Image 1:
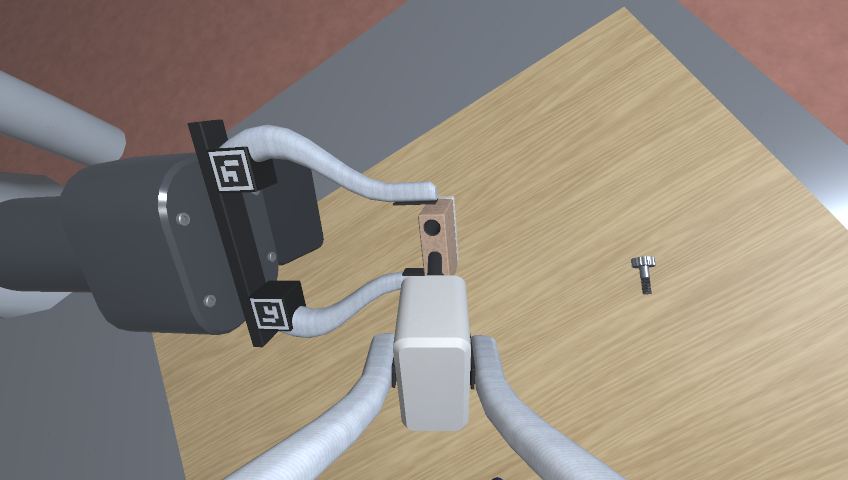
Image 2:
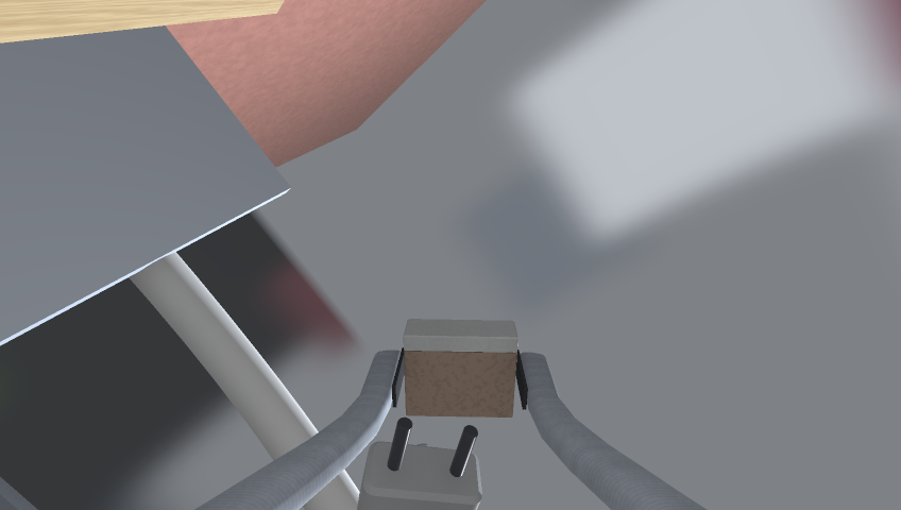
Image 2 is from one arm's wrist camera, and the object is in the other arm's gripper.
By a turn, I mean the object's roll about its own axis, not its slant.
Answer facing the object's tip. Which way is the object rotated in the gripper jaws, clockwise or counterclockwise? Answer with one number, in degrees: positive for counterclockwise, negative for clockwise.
-2.4
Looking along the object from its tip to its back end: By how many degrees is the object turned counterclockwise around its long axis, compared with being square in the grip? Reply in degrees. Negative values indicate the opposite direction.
-2.4
